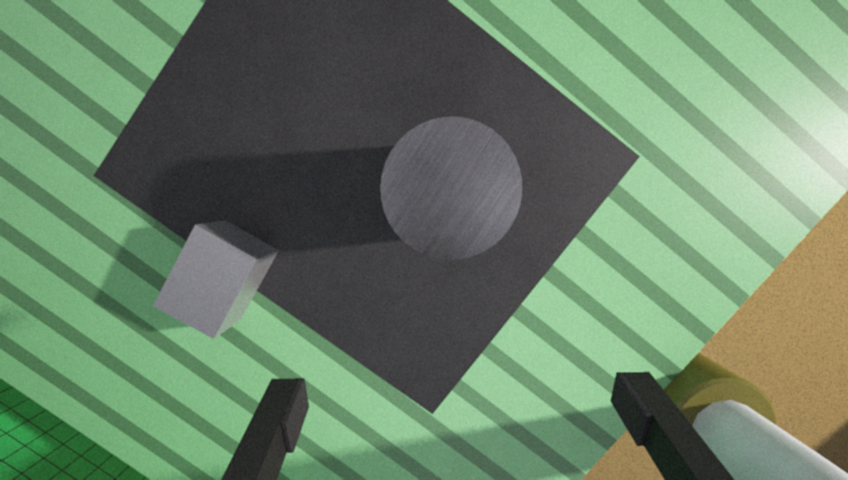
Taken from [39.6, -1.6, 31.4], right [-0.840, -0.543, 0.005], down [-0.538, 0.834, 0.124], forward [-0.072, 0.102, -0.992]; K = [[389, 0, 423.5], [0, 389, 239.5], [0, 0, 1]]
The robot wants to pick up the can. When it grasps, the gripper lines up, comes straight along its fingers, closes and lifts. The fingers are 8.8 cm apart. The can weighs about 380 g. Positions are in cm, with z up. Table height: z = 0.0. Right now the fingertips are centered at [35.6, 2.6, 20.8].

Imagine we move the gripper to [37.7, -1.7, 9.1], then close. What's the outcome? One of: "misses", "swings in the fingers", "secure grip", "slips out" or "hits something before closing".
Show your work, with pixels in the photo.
Open fingertips: [374, 208] and [528, 206]
Their height above the table: 9.1 cm
Way in: clear.
The fingers overlap it by 2.1 cm from their tips.
Width at the pads: 7.2 cm
Once gripped, the pads press on it about 10° from head-on.
Weight: about 380 g
Center of mass: [445, 190]
The pads can hold that.
Answer: secure grip
